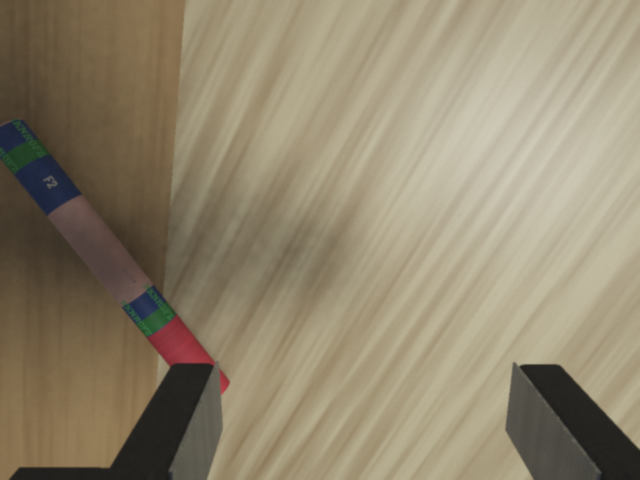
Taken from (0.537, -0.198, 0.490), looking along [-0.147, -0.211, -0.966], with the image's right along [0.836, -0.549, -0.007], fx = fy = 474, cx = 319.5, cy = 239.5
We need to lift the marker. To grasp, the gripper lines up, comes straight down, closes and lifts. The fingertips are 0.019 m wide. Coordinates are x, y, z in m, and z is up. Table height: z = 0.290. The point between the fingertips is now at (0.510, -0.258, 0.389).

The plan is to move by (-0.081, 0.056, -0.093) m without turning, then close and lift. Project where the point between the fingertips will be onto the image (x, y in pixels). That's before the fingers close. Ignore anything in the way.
(118, 265)

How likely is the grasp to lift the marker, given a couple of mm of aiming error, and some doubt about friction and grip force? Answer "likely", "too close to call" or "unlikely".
likely

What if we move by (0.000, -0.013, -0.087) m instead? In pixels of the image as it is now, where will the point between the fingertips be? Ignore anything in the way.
(364, 301)

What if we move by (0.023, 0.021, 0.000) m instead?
(400, 277)

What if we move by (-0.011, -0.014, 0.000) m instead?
(359, 458)
